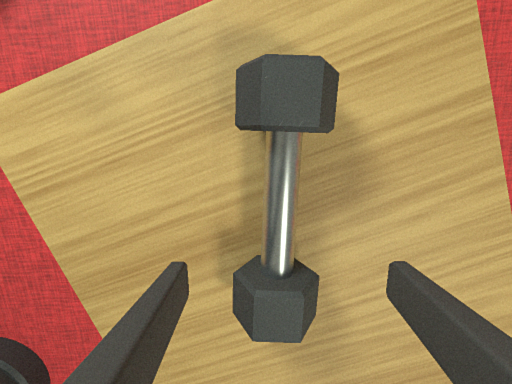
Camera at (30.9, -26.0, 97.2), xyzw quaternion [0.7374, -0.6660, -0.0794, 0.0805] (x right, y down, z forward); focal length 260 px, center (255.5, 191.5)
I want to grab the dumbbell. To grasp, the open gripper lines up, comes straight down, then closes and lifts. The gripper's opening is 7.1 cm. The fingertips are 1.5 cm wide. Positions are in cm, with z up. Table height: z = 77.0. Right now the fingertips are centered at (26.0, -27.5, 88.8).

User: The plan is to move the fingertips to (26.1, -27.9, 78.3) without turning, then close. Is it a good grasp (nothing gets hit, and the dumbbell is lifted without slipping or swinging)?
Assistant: Yes.

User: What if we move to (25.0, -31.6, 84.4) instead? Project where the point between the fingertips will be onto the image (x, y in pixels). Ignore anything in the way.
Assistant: (352, 256)

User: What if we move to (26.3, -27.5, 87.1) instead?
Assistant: (284, 249)
